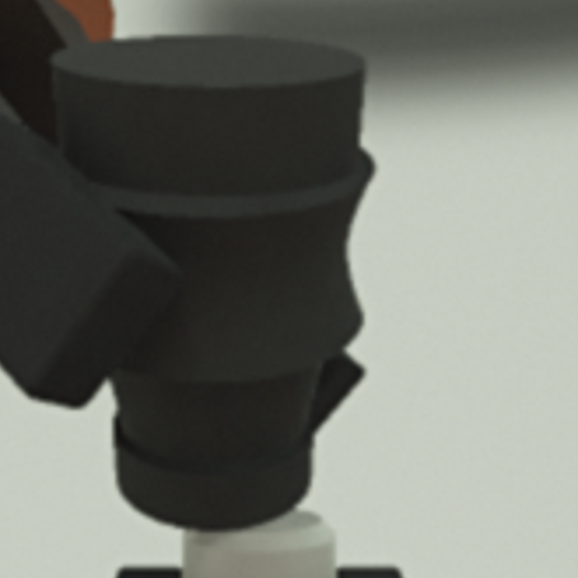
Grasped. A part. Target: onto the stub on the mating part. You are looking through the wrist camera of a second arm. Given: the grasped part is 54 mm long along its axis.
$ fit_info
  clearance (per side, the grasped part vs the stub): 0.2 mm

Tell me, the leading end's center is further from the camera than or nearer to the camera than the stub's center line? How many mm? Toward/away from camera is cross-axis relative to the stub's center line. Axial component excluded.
Can't tell exactly from this view: probably between 3.0 mm nearer and 7.0 mm further. A closer look or another angle would help.
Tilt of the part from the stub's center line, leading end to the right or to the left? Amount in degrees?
0°
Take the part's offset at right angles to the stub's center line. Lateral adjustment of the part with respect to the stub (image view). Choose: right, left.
Right
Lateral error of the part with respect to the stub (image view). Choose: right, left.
Left
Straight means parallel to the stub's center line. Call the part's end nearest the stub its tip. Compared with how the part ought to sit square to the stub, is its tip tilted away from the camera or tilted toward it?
Away from the camera
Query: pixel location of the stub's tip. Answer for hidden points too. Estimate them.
(259, 518)
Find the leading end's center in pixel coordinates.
(214, 475)
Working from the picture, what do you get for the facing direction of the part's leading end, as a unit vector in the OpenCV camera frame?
[-0.02, 0.81, 0.59]
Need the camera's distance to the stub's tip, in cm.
14.3 cm
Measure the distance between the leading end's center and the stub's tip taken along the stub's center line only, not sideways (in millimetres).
5.5
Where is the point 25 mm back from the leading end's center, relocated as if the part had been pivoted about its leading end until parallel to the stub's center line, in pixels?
(212, 293)
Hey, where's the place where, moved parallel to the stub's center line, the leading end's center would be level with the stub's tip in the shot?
(214, 513)
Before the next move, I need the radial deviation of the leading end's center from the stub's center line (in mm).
7.1
